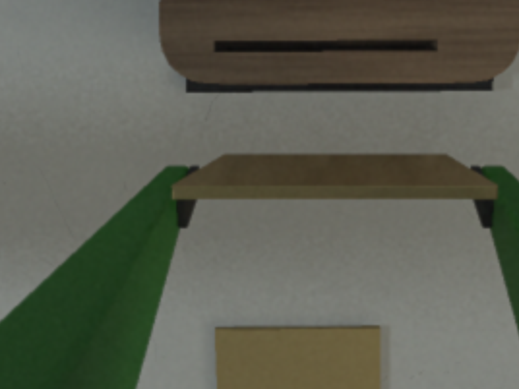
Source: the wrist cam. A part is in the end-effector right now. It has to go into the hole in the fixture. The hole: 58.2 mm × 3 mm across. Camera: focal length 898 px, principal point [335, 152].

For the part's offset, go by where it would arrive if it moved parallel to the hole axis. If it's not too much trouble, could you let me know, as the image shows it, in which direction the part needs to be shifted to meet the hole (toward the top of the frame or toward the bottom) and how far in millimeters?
Toward the top of the frame, 29.3 mm
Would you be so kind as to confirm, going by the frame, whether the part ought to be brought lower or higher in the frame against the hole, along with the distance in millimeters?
Higher, 29.3 mm
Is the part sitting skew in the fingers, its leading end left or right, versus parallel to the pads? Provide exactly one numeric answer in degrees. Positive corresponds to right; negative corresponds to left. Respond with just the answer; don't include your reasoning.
0.1
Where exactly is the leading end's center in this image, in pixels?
[335, 158]
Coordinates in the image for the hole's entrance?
[325, 45]
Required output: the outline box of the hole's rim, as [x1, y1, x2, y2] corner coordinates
[213, 39, 437, 52]
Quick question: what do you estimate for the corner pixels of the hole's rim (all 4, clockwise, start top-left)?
[213, 40], [437, 39], [437, 51], [213, 52]
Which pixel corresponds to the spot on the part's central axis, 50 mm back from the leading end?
[334, 178]
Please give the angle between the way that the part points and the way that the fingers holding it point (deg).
17.7°
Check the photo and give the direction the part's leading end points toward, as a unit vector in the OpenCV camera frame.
[0.00, -0.07, 1.00]
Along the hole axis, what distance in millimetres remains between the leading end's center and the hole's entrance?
Unclear from nearly end-on: probably 0 to 17 mm. A look from the side would settle it.
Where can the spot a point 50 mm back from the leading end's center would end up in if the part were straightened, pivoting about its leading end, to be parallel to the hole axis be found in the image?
[335, 178]
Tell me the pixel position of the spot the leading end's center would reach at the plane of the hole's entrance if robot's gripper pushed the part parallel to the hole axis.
[335, 158]
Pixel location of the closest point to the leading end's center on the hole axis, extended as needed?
[325, 45]
